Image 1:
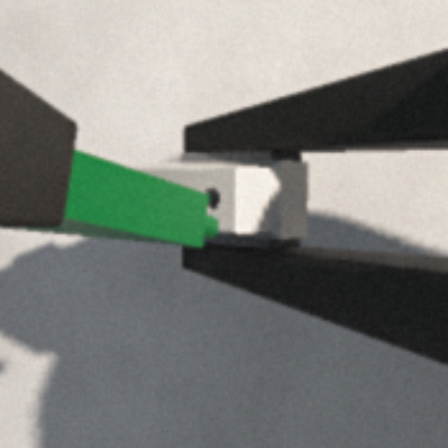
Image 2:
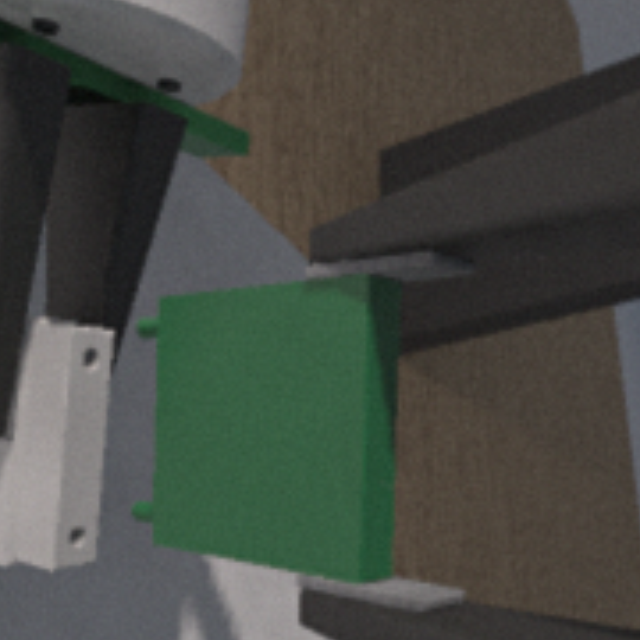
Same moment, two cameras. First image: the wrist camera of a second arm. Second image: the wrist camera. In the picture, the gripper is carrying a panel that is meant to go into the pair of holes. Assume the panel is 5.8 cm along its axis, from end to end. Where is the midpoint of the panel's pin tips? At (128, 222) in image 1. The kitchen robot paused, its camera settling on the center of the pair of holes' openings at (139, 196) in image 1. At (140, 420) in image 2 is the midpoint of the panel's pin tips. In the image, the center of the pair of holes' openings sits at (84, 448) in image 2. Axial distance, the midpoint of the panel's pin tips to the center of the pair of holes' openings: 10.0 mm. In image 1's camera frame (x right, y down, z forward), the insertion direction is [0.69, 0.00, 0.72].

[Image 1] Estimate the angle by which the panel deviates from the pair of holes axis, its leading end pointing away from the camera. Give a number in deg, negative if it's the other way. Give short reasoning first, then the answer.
Leading end at (128, 222)
10 mm back along its center line: (92, 213)
If it were straight, that would be at (87, 223)
The difference has a component of 3.6 px closer to the camera
At about 3.95 px/mm, that's 3.6 / 3.95 = 0.9 mm
Its rear end leans asin(0.9 / 10) = 5° that way, so its leading end points farther from the camera
Answer: +5
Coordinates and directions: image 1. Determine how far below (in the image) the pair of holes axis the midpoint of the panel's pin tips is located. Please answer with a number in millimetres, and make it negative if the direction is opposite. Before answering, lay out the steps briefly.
Leading end at (128, 222), pair of holes at (139, 196)
Gap along the axis ≈ 10.0 mm
Pushed straight in, it lands at (164, 220)
Its miss has a component of 24.2 px down in the image
Scale that way ≈ 5.05 px/mm
Offset = 24.2 / 5.05 = 4.8 mm
Answer: +4.8
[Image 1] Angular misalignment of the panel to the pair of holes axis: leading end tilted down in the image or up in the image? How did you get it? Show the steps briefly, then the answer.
Leading end at (128, 222)
10 mm back along its center line: (92, 213)
If it were straight, that would be at (87, 223)
The difference has a component of 10.3 px up in the image
At about 5.83 px/mm, that's 10.3 / 5.83 = 1.8 mm
Its rear end leans asin(1.8 / 10) = 10° that way, so its leading end points down in the image
Answer: Down
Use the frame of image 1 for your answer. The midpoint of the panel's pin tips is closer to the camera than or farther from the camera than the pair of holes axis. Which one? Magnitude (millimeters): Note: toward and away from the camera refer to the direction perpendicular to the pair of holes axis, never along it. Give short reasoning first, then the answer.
Image 1: leading end at (128, 222), pair of holes at (139, 196)
Image 2: leading end at (140, 420), pair of holes at (84, 448)
Let g be the gap along the axis, d the offset away from image 1's camera, and s the offset downward in image 1
s ≈ 4.8 mm
In image 1 it looks 2.0 mm out along the axis: 0.69 g + 0.73 d - 0.02 s = 2.0
In image 2 it looks -7.4 mm across the axis (down is positive): 0.98 d - 0.2 s = -7.4
Solving: g = 10.0 mm, d = -6.6 mm
Answer: Closer, 6.6 mm
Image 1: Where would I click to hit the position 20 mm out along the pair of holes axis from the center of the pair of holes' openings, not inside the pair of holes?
(62, 196)
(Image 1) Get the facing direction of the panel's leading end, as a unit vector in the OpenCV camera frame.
[0.61, 0.18, 0.77]
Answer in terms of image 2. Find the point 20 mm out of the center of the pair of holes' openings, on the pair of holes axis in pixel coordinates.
(161, 462)
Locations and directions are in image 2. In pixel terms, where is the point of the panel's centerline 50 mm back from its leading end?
(341, 428)
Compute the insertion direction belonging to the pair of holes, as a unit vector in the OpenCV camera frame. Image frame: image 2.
[-0.81, -0.11, 0.57]
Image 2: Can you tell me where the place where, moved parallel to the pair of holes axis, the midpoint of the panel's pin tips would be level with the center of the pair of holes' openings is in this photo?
(102, 414)
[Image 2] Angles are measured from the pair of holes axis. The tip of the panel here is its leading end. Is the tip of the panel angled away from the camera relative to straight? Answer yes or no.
yes
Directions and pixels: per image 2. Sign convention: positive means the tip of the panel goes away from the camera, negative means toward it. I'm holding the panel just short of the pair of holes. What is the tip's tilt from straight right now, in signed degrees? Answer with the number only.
11
